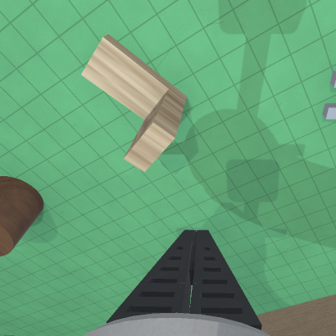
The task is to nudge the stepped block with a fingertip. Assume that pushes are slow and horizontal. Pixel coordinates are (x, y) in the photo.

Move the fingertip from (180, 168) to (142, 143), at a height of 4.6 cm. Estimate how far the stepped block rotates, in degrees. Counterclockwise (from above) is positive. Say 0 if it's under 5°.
-39
